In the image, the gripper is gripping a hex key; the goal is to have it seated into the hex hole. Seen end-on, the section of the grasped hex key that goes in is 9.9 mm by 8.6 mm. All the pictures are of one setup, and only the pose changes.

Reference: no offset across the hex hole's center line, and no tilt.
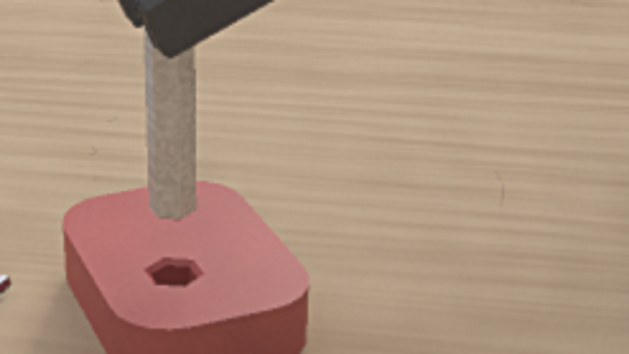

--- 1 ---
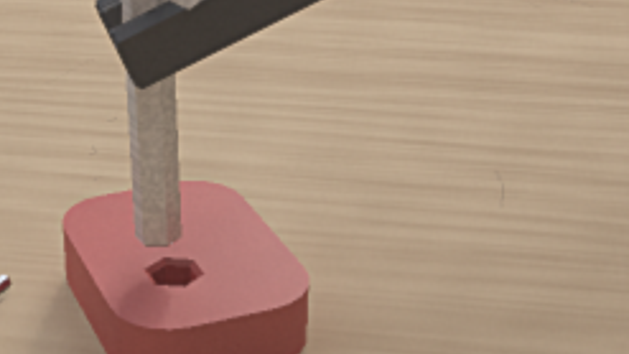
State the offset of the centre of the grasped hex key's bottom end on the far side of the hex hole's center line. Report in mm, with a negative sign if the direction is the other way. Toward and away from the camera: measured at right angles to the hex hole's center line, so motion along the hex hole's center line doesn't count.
4

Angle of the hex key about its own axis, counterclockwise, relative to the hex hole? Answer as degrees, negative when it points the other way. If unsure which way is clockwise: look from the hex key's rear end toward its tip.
3
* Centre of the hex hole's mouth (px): (174, 271)
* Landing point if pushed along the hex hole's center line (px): (159, 262)
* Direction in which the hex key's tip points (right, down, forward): [0.03, 0.91, 0.41]
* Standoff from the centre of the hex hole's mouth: 6 mm

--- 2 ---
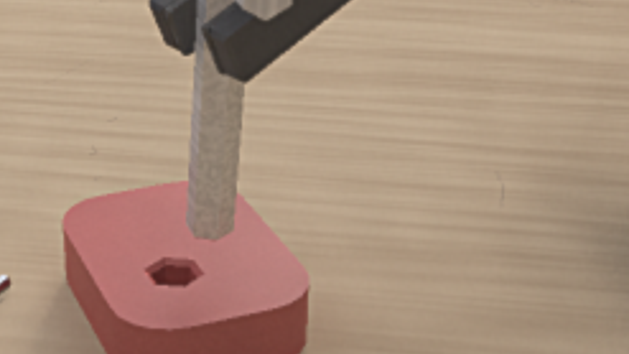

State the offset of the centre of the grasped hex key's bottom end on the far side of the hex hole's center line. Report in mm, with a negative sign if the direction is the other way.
-2

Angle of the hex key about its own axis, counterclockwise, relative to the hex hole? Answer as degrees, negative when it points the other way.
-3
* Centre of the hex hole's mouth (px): (174, 271)
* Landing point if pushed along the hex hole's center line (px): (209, 276)
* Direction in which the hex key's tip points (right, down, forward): [-0.05, 0.85, 0.52]
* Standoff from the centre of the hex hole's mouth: 11 mm

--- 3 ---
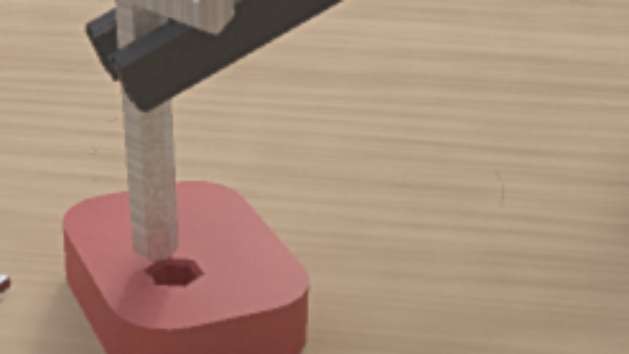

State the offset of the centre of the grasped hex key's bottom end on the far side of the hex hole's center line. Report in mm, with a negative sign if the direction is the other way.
4

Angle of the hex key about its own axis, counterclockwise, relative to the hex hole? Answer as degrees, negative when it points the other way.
22
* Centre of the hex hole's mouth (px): (174, 271)
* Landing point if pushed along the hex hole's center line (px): (156, 261)
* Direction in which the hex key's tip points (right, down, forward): [0.03, 0.87, 0.50]
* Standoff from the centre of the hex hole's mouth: 3 mm

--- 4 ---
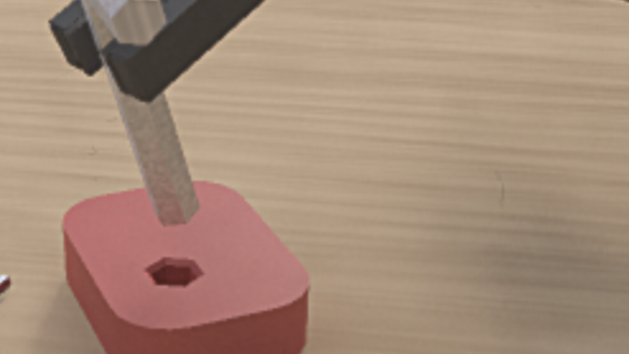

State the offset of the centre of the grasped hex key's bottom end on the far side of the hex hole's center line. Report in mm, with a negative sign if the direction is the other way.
3

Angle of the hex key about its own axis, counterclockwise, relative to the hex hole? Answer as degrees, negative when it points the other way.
1
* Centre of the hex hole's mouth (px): (174, 271)
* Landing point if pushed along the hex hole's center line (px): (178, 264)
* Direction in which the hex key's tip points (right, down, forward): [0.22, 0.72, 0.65]
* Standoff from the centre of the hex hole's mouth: 12 mm

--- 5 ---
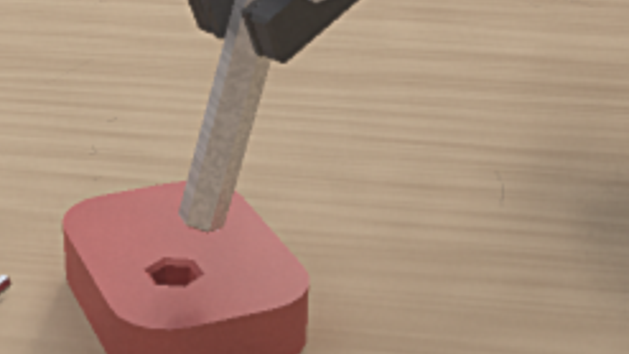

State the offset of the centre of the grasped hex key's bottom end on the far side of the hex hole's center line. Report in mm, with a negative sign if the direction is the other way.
2

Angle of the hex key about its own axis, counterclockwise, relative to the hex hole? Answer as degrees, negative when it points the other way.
-1
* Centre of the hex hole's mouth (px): (174, 271)
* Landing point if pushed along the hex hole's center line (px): (200, 266)
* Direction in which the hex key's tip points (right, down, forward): [-0.25, 0.89, 0.38]
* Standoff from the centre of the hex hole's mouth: 10 mm

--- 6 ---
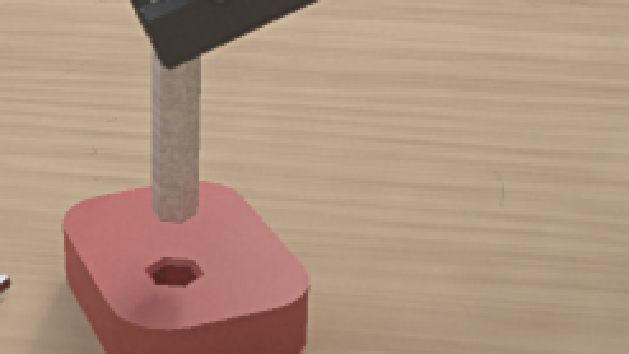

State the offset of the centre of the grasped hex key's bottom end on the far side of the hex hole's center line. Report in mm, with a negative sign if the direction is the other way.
8

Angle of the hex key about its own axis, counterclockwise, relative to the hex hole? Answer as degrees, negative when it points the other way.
2
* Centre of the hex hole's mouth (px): (174, 271)
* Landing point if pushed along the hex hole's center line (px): (175, 252)
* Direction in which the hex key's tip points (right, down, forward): [-0.02, 0.87, 0.49]
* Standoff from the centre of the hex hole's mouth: 9 mm

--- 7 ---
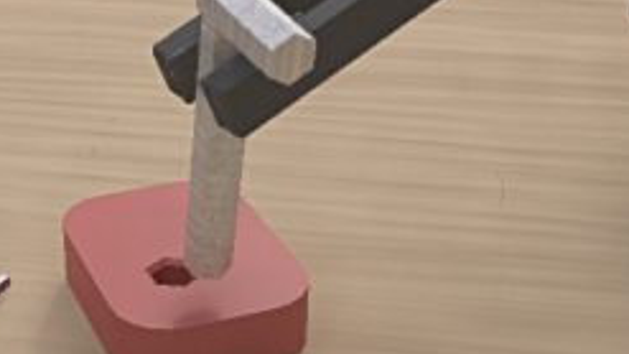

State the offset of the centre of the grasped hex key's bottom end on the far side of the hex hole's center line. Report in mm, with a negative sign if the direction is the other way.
-7

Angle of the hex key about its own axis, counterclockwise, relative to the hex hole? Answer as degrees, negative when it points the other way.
7
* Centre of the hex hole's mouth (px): (174, 271)
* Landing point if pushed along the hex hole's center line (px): (207, 288)
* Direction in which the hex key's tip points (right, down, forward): [-0.07, 0.80, 0.59]
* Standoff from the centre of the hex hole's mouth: 5 mm
